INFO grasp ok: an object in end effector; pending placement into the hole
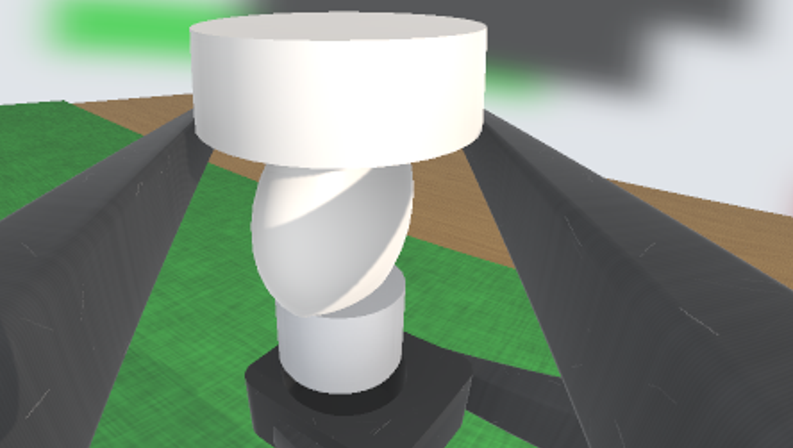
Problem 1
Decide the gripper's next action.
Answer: Swing the object's back end 4.8° nearer to the camera, pivoting on its tip. Shift the object 1.0 mm to the right and 2.6 mm nearer to the camera. Then slide it straight in.
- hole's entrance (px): [344, 369]
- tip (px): [340, 355]
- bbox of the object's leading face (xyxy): [282, 322, 397, 393]
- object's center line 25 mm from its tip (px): [339, 271]
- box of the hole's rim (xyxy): [281, 329, 407, 415]
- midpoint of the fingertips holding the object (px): [338, 122]
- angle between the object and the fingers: 94.4°
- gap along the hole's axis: 2.4 mm
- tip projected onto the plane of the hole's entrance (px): [340, 362]
